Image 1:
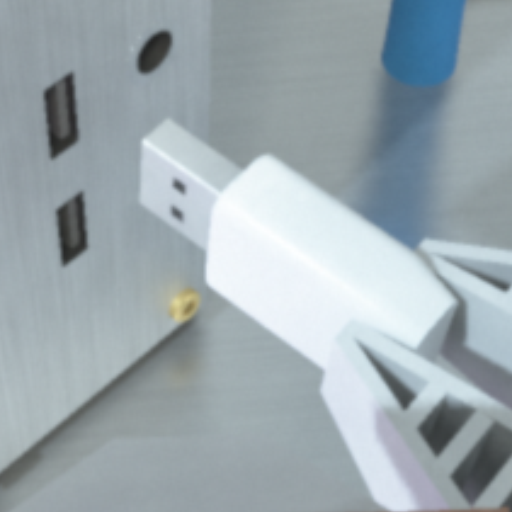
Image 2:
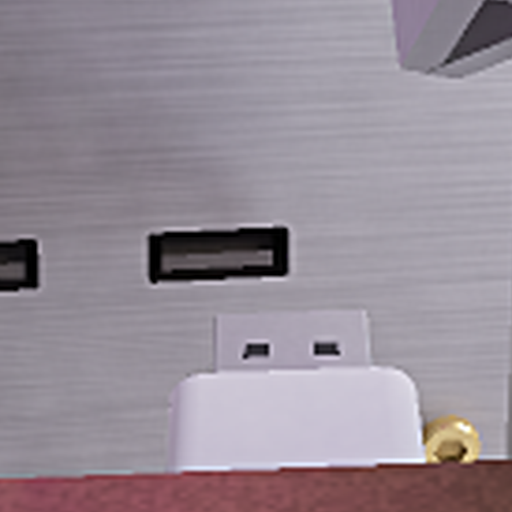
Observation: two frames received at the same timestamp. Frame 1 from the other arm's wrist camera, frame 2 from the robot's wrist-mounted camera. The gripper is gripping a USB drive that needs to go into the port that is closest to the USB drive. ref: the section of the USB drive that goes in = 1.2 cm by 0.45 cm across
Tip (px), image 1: [152, 160]
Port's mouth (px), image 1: [61, 116]
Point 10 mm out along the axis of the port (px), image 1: [119, 160]
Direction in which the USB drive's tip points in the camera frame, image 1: [-0.77, -0.55, 0.31]
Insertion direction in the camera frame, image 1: [-0.72, -0.55, 0.43]
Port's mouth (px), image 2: [218, 254]
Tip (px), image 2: [290, 334]
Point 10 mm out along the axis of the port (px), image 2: [227, 306]
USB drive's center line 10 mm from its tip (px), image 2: [293, 406]
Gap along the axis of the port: 16 mm
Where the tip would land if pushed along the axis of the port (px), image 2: [271, 251]
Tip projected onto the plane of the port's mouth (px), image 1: [59, 90]
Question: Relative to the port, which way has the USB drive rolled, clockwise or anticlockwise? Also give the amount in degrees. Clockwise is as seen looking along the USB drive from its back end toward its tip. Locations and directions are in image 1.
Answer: 1.6° anticlockwise
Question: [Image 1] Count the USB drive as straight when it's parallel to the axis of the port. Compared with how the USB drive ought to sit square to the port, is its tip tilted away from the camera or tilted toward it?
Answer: Toward it
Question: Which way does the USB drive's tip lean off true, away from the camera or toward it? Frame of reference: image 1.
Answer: Toward
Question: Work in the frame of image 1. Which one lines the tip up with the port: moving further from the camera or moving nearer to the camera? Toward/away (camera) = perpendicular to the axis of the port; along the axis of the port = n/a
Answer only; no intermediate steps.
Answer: Further
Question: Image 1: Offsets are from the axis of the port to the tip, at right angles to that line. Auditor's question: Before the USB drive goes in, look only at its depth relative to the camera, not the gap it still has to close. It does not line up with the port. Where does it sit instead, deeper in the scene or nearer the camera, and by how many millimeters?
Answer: Nearer the camera, 4 mm
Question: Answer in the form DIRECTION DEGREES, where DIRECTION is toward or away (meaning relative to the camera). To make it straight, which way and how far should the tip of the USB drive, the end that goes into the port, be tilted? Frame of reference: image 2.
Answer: away 4.2
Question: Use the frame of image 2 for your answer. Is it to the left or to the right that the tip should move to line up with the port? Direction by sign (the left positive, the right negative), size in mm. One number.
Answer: 5
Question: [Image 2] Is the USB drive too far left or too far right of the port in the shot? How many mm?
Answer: Right, 5 mm
